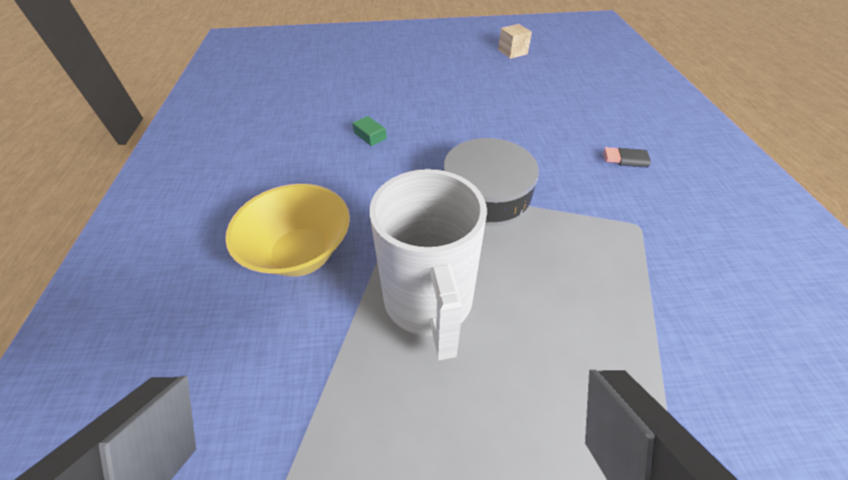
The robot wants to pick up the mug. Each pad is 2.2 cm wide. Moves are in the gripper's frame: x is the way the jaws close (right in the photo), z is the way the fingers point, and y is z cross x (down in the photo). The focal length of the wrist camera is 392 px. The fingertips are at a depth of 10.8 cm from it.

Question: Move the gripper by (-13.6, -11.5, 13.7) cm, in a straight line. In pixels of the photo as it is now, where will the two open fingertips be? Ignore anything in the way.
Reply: (70, 88) and (260, 85)

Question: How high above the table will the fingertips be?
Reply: 15.0 cm

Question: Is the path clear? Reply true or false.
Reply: true
